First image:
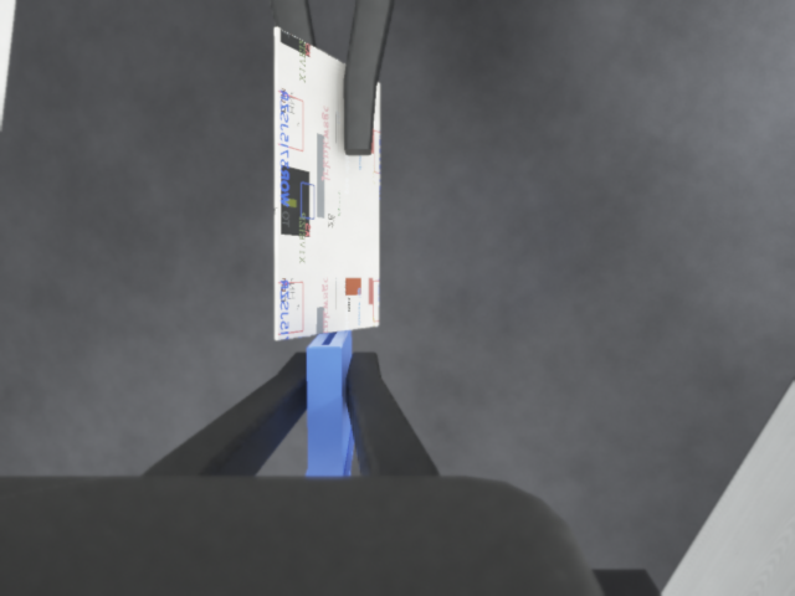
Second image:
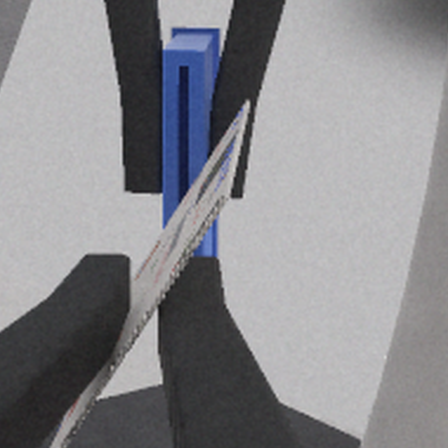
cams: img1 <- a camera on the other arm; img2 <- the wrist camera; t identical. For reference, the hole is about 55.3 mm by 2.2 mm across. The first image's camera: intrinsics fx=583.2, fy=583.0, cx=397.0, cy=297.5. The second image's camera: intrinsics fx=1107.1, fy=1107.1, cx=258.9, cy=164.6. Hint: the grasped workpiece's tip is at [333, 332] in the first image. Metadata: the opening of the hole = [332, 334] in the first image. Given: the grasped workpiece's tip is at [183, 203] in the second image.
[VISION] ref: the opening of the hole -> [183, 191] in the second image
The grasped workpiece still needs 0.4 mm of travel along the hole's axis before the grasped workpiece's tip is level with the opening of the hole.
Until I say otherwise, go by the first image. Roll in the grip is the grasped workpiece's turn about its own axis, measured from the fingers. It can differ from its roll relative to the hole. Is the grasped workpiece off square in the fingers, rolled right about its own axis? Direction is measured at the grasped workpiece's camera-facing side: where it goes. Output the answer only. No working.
No

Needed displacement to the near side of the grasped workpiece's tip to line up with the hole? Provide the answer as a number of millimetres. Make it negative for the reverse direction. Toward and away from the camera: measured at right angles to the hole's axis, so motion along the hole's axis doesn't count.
2.6

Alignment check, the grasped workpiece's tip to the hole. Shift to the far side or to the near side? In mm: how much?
2.6 mm to the near side

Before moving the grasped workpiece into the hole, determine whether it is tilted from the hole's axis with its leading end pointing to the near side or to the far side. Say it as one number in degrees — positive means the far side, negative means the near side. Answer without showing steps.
0.0

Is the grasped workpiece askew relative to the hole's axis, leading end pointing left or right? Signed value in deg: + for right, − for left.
-0.8

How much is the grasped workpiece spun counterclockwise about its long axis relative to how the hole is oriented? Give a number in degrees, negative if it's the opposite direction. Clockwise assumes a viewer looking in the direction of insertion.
-31.6

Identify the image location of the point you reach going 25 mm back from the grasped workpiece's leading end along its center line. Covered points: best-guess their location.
[333, 253]

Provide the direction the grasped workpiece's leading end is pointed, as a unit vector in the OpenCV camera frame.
[-0.01, 1.00, 0.04]

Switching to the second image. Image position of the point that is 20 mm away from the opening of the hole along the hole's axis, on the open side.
[175, 214]

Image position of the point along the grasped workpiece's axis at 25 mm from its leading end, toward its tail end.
[171, 233]

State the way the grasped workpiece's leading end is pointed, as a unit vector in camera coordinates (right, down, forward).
[0.03, -0.21, 0.98]

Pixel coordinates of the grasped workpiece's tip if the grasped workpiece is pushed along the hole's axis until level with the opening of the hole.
[183, 202]

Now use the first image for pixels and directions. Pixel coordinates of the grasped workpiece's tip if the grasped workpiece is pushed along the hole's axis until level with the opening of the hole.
[333, 333]
